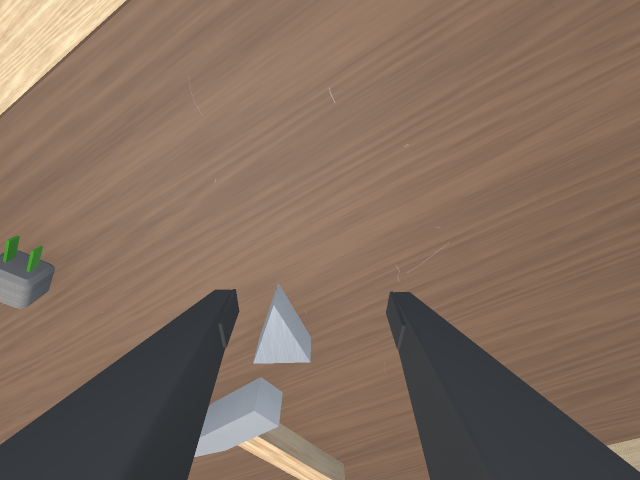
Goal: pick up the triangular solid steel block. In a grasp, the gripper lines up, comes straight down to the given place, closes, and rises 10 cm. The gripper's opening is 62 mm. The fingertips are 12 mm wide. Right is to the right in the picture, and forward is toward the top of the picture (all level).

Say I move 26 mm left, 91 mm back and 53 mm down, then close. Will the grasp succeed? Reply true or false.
true

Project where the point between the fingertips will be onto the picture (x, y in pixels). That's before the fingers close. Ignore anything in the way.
(281, 346)

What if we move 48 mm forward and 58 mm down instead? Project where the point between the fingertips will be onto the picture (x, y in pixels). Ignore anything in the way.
(313, 153)

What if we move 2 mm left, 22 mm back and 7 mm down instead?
(310, 325)

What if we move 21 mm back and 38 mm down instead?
(314, 283)

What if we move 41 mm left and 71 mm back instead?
(238, 402)

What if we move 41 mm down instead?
(314, 249)

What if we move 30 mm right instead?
(384, 300)

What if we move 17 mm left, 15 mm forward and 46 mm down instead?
(281, 220)

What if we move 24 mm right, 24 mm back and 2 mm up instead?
(367, 344)
